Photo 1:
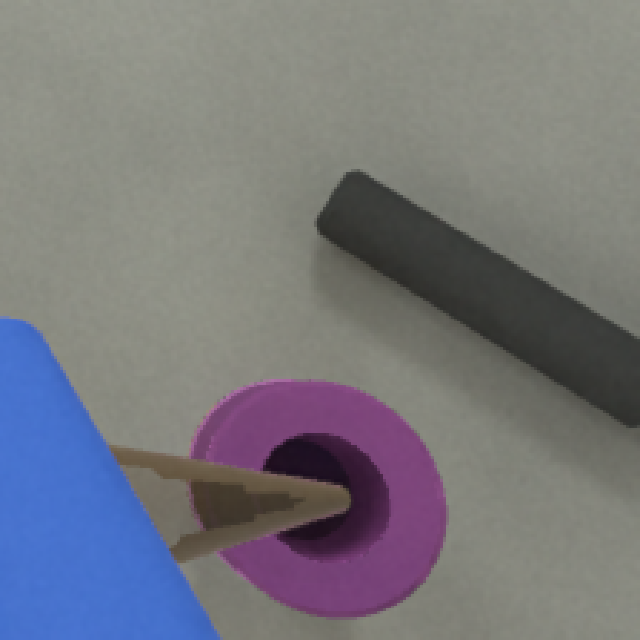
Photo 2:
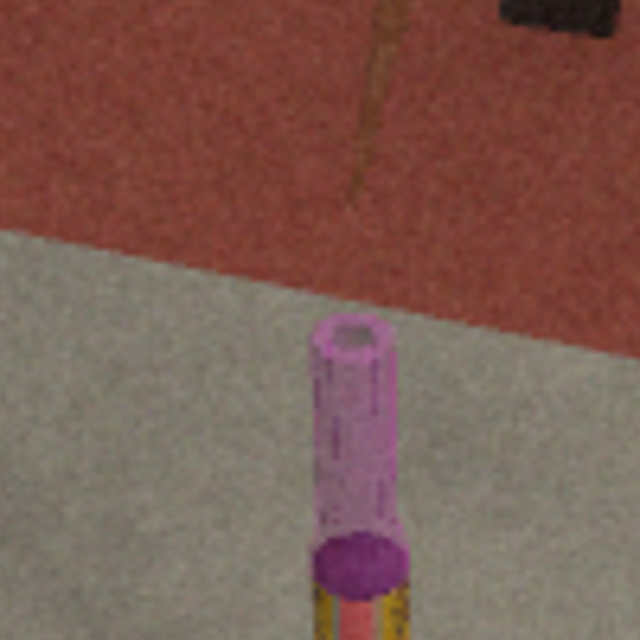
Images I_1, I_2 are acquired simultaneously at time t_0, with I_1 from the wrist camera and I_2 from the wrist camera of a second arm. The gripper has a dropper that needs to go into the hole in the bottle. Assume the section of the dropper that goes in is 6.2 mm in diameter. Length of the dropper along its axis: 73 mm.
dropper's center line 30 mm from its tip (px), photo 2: (389, 21)
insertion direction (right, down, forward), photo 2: [0.02, 0.86, 0.51]
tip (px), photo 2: (351, 214)
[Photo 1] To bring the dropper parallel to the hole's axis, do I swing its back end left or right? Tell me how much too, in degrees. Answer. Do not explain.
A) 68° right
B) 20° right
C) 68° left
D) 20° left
B
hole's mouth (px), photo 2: (352, 335)
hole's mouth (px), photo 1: (323, 497)
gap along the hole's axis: 22.3 mm
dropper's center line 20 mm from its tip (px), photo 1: (180, 507)
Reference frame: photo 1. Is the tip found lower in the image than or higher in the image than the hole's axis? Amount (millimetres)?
higher, 0.3 mm
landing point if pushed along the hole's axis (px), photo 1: (316, 491)
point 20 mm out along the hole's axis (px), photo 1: (342, 503)
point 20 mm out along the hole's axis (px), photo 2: (348, 227)
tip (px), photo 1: (337, 498)
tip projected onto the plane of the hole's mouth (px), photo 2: (355, 335)
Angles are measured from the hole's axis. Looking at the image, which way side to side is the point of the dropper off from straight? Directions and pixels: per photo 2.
Left
